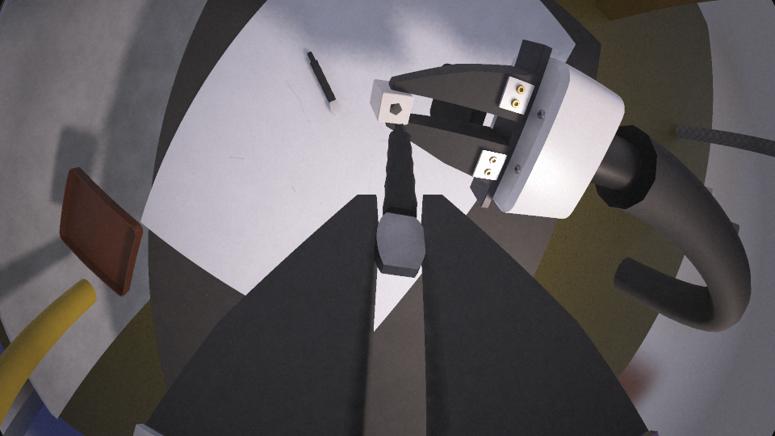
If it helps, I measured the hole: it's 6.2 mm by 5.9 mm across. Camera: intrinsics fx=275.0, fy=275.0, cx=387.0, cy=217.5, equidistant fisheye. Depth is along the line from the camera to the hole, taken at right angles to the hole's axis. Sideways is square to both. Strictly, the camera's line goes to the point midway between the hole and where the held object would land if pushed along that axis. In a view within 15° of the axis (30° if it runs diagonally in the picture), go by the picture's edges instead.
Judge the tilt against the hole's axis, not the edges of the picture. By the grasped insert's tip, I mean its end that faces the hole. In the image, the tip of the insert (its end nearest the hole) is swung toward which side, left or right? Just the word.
right
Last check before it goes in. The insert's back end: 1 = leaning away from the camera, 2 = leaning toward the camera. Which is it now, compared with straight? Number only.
2
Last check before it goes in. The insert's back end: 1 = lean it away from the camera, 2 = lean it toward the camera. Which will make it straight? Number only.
1
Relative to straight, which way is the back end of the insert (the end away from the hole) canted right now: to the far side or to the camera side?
Camera side
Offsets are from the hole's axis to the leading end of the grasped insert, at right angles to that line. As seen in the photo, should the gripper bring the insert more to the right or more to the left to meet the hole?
It should bring it more to the right.
